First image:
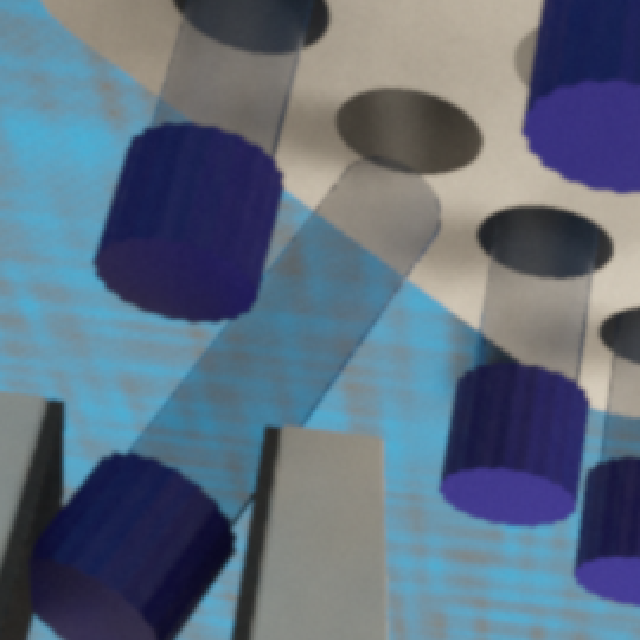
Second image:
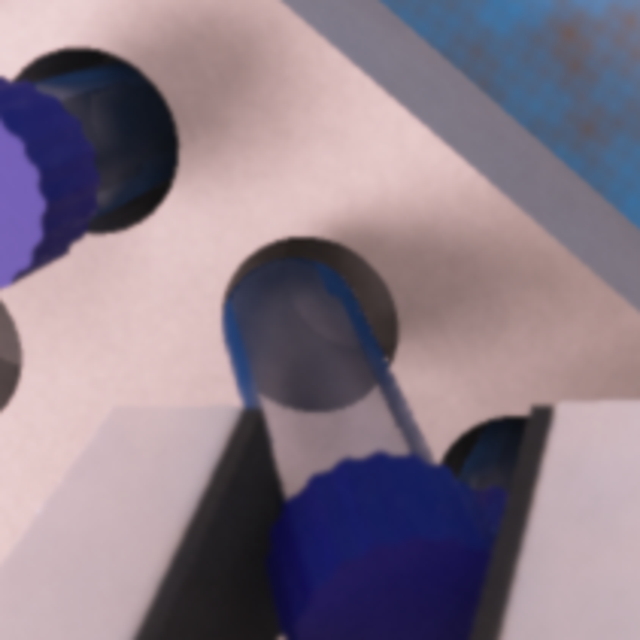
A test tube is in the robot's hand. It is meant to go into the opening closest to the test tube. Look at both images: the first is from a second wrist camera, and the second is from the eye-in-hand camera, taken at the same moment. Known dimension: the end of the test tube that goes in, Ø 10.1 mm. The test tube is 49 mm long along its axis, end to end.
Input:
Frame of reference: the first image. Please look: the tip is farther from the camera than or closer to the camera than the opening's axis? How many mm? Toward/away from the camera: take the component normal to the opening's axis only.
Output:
Farther, 1.7 mm

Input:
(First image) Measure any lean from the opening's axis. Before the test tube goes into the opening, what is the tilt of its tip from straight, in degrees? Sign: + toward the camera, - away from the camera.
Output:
-9.4°

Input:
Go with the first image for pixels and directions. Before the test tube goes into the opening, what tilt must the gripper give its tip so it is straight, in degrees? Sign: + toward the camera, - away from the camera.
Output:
+9.4°
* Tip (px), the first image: [396, 196]
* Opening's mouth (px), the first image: [409, 132]
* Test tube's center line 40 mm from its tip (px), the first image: [153, 526]
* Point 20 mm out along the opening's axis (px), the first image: [370, 323]
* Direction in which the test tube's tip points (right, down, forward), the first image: [0.41, -0.64, 0.65]
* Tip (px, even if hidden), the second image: [290, 320]
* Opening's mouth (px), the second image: [309, 326]
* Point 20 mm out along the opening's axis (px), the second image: [244, 391]
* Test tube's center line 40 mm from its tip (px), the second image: [385, 568]
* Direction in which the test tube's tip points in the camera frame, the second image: [-0.29, -0.46, 0.84]
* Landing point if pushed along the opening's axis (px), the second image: [308, 303]
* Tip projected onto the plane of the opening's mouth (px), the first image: [406, 143]

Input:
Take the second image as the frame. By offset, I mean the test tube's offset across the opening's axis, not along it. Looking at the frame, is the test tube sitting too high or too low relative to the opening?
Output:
Too high

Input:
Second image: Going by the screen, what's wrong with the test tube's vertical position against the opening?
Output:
It's high
